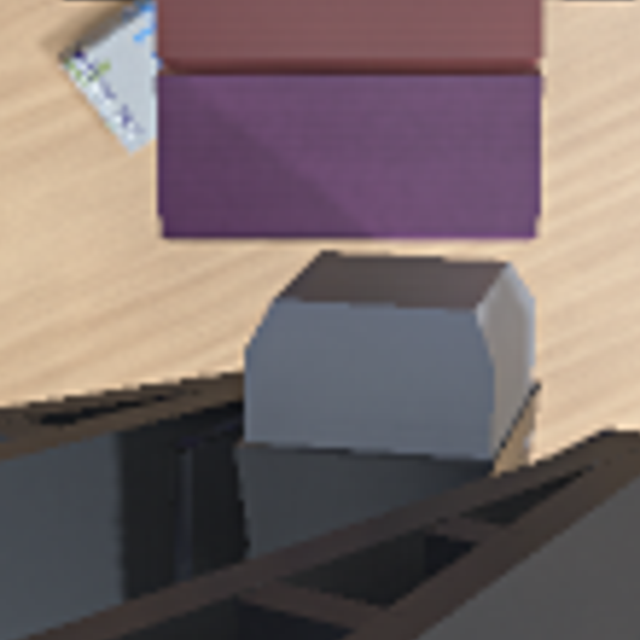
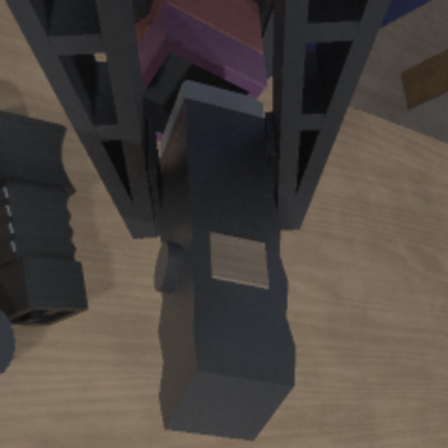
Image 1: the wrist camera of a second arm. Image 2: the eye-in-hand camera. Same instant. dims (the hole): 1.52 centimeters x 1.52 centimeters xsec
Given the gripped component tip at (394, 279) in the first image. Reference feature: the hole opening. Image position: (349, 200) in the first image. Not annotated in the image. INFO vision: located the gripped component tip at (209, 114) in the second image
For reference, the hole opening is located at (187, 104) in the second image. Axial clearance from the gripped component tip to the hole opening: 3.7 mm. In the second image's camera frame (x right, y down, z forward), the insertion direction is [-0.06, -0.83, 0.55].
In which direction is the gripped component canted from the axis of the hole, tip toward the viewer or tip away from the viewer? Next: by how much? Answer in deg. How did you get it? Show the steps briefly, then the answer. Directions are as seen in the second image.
Tip at (209, 114)
50 mm back along its center line: (224, 364)
If it were straight, that would be at (224, 364)
The difference has a component of 0.2 px toward the viewer
At about 4.22 px/mm, that's 0.2 / 4.22 = 0.0 mm
Its back end leans asin(0.0 / 50) = 0° that way
Answer: 0 deg
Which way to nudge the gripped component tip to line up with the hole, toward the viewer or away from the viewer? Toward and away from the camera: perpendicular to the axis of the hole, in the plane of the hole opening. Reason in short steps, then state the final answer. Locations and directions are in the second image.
The second image: tip at (209, 114), hole at (187, 104)
The first image: tip at (394, 279), hole at (349, 200)
Let g be the gap along the axis, d the offset away from the second image's camera, and s the offset to the right in the second image
s ≈ 3.6 mm
In the second image it looks 1.6 mm out along the axis: 0.63 g + 0.77 d - 0.01 s = 1.6
In the first image it looks 4.3 mm out along the axis: 0.97 g - 0.19 d + 0.12 s = 4.3
Solving: g = 3.8 mm, d = -1.0 mm
Answer: Away
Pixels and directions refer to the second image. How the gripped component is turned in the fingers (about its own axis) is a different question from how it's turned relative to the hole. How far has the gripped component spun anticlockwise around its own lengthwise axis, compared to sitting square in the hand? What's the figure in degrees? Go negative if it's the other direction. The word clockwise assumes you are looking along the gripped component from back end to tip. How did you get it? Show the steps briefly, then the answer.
Across its tip, its midline runs from (177, 106) to (240, 122)
Square in the fingers, that would run from (176, 116) to (242, 112)
So it's rolled about 21° clockwise
Answer: -21
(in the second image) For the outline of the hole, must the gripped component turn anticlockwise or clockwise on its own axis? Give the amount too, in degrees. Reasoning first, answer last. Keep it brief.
Across its tip, its midline runs from (177, 106) to (240, 122)
Matched to the hole, that would run from (180, 100) to (236, 127)
So it's rolled about 13° anticlockwise
Answer: 13 deg clockwise
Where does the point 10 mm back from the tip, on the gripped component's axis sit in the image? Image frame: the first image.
(393, 455)
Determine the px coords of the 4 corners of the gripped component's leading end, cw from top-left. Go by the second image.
(187, 80), (251, 96), (229, 145), (168, 131)
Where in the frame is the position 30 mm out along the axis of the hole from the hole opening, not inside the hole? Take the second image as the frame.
(192, 237)
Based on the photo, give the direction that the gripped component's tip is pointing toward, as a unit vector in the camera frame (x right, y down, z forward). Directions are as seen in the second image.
[-0.06, -0.83, 0.55]
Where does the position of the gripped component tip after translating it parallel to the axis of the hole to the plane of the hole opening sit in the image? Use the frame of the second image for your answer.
(208, 99)
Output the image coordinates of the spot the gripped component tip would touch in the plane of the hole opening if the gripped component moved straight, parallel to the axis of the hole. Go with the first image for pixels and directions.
(394, 212)
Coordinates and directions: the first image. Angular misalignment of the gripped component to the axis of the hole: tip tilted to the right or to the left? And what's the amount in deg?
0 deg
